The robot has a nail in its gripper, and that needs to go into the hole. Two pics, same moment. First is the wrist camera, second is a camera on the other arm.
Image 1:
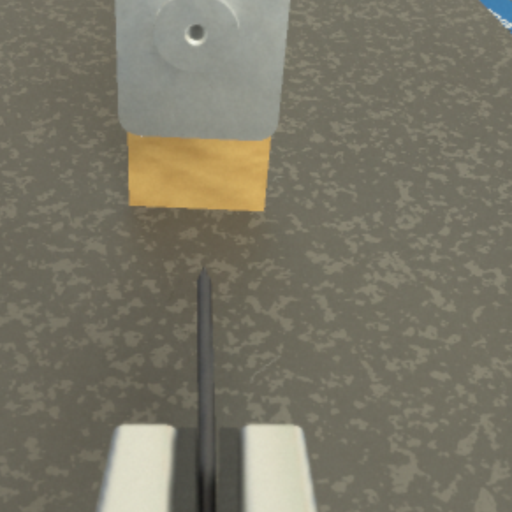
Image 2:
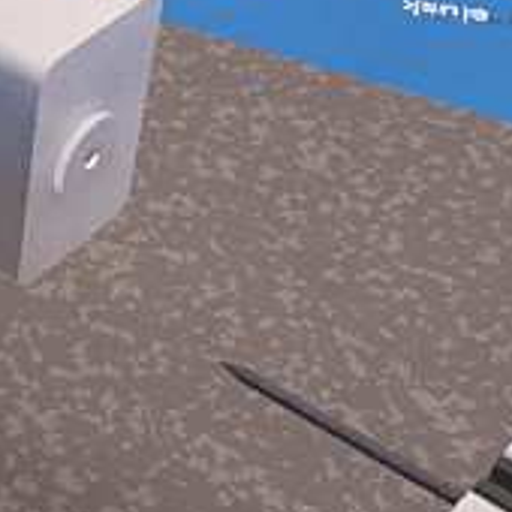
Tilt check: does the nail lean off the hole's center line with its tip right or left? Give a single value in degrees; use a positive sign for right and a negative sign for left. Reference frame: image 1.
-2
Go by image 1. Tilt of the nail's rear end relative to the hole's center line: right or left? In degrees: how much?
right, 2°
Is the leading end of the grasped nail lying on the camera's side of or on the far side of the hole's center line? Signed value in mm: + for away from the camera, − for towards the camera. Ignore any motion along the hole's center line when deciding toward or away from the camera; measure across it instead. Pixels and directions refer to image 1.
28.8
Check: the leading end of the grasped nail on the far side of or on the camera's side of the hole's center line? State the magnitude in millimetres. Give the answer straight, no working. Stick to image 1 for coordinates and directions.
far side, 28.8 mm
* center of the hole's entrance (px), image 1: (196, 34)
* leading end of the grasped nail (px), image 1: (203, 267)
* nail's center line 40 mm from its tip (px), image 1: (207, 457)
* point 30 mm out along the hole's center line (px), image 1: (190, 130)
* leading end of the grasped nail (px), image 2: (220, 361)
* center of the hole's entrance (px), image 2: (91, 157)
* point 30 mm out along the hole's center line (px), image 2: (258, 250)
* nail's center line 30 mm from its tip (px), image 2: (396, 462)
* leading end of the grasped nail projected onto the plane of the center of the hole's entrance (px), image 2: (83, 277)
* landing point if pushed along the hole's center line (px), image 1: (207, 173)
